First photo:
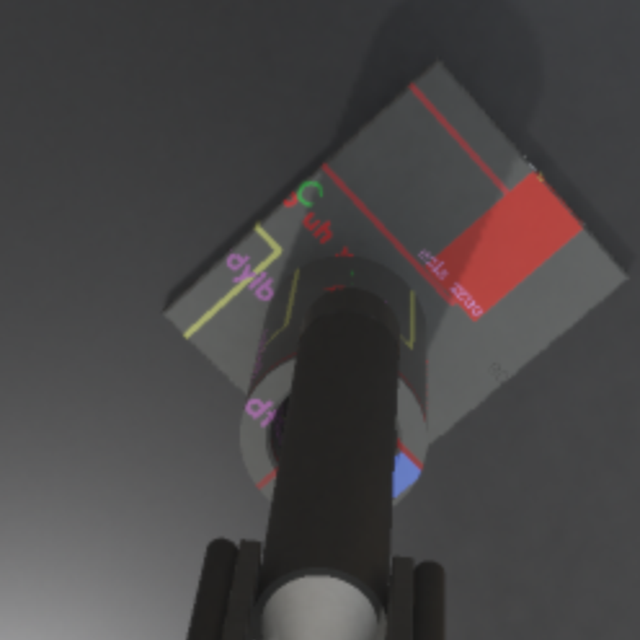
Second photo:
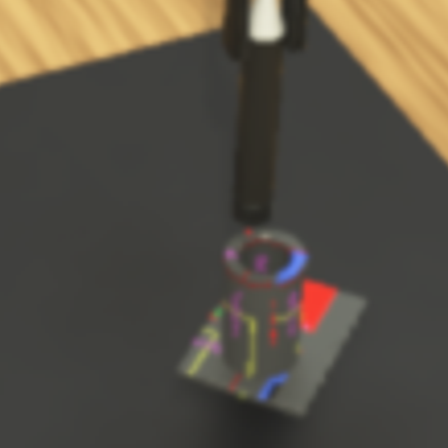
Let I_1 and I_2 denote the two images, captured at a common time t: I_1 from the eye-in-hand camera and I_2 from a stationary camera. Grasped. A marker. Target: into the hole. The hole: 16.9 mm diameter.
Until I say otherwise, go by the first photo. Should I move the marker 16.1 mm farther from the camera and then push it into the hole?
No. Tilt the marker's tail end 2° closer to the camera, pivoting on its leading end. Then make that move, and guide it straight in.
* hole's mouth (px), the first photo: (333, 440)
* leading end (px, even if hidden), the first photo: (350, 332)
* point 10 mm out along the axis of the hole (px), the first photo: (330, 471)
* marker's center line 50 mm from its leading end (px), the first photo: (331, 513)
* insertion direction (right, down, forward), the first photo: [-0.03, -0.46, 0.89]
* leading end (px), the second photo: (252, 214)
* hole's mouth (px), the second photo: (265, 255)
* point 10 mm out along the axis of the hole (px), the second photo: (266, 230)
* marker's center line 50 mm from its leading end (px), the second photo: (260, 89)
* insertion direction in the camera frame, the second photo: [-0.01, 0.80, 0.60]
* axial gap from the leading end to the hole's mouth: 2.7 mm
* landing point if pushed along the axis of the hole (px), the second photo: (251, 221)
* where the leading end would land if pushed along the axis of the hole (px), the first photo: (351, 324)
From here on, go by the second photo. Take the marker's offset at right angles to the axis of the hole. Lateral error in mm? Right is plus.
-4.7 mm
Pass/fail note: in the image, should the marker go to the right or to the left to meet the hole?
To the right
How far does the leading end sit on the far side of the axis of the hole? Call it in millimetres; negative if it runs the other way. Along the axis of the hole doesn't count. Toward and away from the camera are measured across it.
+15.4
